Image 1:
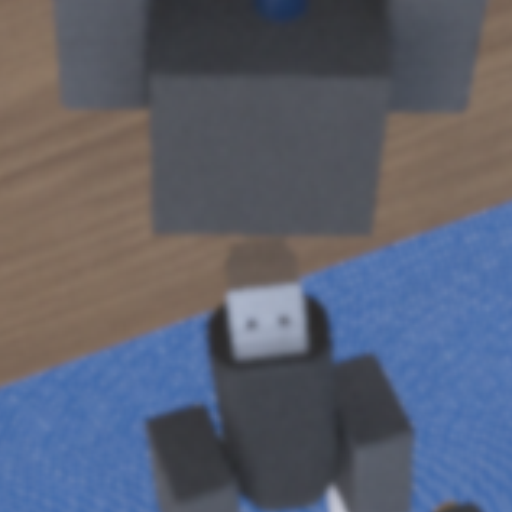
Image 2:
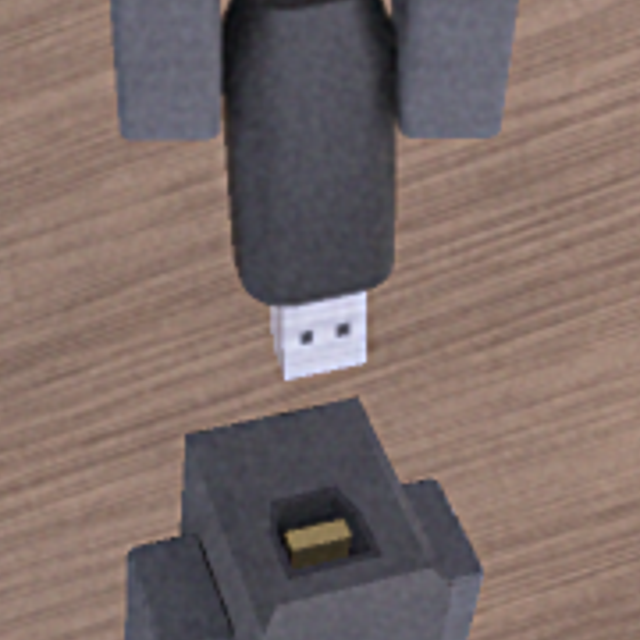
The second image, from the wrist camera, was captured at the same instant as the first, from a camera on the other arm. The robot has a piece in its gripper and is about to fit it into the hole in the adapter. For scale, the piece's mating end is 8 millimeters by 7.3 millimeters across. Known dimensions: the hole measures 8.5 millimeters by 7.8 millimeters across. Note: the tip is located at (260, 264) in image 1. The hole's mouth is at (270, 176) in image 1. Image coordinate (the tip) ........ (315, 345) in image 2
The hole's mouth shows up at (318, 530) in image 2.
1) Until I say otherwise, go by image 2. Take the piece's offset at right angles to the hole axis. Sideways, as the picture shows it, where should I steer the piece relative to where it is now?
Further right

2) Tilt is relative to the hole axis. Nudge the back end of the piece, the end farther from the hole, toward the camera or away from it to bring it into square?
Away from it

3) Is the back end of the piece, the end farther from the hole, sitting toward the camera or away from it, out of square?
Toward the camera

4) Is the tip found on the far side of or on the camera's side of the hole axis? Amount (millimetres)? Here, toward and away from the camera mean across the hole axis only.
far side, 6 mm

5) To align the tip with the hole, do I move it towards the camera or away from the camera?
towards

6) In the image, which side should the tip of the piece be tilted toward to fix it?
Left

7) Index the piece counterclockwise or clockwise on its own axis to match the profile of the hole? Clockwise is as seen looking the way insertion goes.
counterclockwise

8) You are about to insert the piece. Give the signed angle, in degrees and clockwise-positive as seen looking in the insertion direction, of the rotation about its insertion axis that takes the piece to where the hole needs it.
-5°
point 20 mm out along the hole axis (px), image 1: (262, 305)
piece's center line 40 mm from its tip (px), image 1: (283, 463)
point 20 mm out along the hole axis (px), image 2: (337, 401)
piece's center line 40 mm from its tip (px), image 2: (306, 23)
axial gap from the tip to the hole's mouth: 21 mm
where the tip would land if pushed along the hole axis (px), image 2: (298, 480)
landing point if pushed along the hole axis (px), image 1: (268, 128)

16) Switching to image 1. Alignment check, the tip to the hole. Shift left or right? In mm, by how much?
0 mm
